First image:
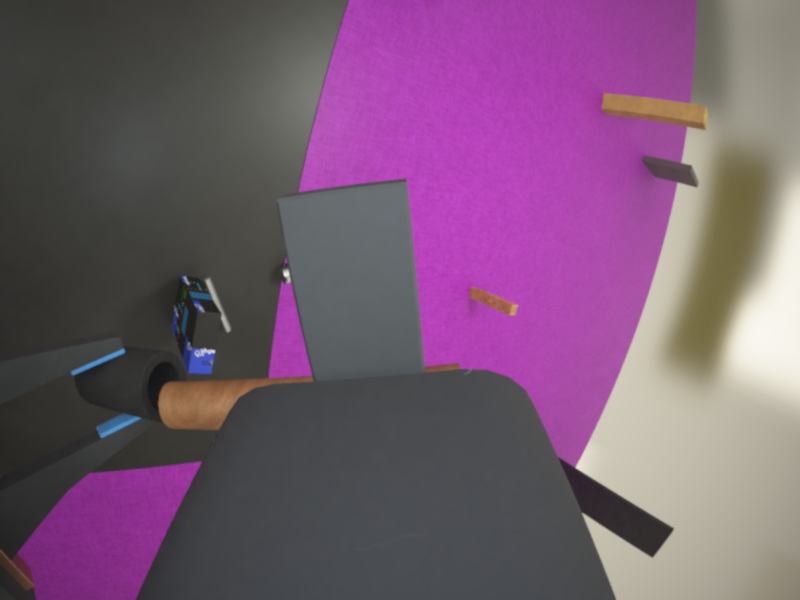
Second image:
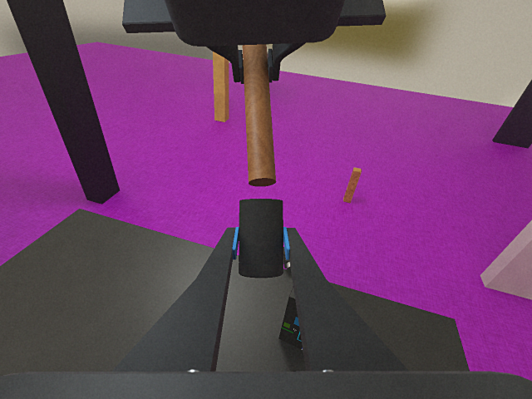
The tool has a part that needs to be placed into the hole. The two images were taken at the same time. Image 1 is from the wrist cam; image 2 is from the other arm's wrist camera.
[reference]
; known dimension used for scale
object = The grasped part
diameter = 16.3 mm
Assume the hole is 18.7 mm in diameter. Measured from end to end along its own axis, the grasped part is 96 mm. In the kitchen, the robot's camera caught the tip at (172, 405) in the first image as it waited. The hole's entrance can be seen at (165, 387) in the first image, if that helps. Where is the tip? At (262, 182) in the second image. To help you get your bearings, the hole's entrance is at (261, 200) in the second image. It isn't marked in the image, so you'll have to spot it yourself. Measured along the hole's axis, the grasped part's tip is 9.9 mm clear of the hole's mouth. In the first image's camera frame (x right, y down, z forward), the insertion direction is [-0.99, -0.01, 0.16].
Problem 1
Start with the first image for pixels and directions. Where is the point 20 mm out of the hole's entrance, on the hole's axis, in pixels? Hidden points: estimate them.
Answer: (206, 394)
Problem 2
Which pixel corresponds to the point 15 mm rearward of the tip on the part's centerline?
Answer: (208, 405)
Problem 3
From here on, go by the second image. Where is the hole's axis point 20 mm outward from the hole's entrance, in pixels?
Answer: (261, 168)
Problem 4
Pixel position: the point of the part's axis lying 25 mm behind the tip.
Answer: (260, 143)
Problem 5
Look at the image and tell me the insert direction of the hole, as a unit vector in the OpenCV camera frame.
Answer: [0.00, 1.00, -0.09]
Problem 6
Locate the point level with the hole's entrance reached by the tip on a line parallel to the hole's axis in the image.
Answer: (262, 199)
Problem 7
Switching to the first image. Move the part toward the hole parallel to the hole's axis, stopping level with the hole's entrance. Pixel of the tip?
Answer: (152, 401)
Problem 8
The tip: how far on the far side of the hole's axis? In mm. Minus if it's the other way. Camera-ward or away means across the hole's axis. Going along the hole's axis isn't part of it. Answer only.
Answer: -6.0
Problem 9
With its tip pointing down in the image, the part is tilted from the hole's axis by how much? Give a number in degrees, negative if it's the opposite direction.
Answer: 8
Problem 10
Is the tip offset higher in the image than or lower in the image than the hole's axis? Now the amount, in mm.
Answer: 5.9 mm lower
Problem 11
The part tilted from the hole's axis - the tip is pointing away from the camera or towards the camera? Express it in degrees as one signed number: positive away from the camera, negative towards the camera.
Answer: -5
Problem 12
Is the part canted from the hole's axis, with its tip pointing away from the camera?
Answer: no
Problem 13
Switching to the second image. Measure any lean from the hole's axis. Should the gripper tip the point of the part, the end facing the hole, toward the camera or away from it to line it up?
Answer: Away from it
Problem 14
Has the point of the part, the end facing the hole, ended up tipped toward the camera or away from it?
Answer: Toward the camera
